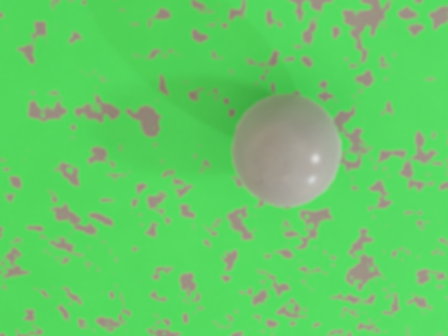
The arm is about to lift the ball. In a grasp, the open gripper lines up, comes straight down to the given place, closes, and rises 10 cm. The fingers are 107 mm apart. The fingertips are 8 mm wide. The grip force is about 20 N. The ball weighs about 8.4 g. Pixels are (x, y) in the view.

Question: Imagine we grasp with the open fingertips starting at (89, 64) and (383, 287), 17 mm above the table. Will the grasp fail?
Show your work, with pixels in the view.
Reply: Way in: clear.
The fingers overlap it by 9 mm from their tips.
They meet a corner or a slope.
That's too steep for friction to hold.
Answer: Yes
